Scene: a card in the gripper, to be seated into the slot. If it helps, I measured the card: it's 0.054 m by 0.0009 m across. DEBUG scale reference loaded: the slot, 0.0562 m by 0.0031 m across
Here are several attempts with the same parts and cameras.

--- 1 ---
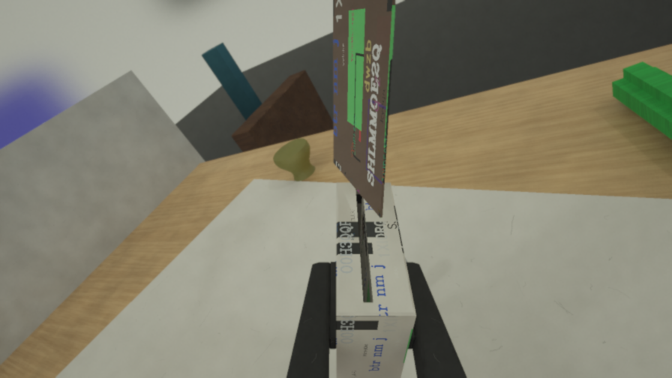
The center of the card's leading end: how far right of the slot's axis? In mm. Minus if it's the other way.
-4
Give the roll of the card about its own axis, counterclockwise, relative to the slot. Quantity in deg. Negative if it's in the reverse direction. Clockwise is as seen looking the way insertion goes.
17
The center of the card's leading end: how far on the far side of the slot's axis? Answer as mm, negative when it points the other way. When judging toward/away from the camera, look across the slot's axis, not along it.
18
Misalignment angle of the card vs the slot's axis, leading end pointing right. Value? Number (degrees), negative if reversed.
1
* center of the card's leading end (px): (353, 186)
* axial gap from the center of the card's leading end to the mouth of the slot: 9 mm

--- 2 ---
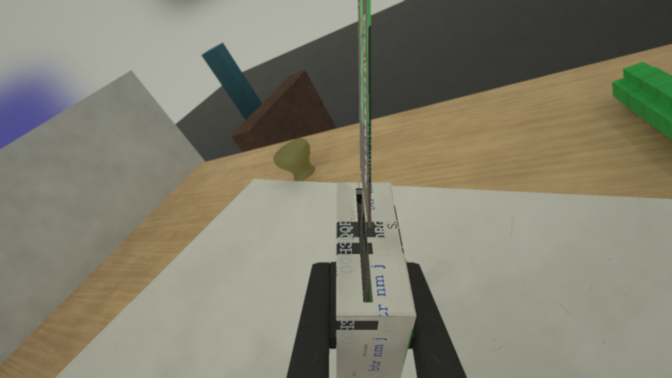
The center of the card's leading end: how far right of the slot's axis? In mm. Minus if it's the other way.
0
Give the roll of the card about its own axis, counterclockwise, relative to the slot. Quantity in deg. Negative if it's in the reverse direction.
-1
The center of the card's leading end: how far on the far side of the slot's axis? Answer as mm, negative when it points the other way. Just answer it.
1
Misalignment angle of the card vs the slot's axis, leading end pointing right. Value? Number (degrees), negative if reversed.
4
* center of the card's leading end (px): (364, 193)
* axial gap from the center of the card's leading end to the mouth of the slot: 20 mm

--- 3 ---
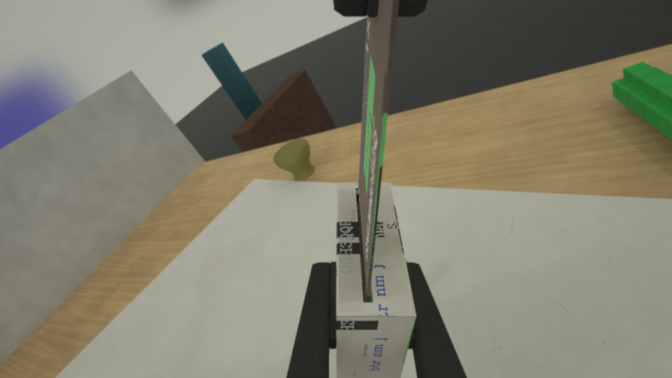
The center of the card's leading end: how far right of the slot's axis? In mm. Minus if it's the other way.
0
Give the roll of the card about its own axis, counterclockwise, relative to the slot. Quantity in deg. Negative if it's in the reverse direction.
0
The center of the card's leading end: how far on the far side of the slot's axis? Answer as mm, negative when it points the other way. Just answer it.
0
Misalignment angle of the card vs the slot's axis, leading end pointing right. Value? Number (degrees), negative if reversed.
0
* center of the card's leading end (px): (363, 232)
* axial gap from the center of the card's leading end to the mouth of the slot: 2 mm

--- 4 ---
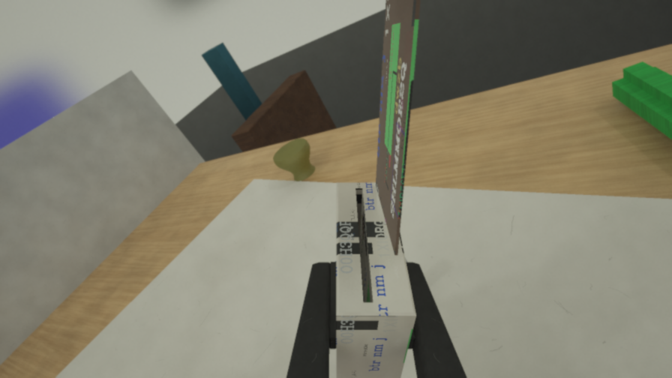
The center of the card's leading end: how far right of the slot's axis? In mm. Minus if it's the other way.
7
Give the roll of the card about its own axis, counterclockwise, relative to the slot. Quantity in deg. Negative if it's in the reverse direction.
0
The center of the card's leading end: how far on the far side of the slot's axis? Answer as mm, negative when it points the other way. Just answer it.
3
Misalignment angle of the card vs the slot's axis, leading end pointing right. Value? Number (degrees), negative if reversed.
2
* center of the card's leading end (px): (384, 213)
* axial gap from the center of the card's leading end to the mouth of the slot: 9 mm
